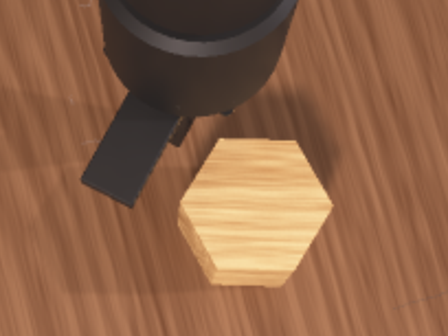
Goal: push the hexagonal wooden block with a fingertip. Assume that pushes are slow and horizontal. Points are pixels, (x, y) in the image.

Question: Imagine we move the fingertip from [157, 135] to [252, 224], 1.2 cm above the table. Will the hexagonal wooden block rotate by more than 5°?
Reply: No.
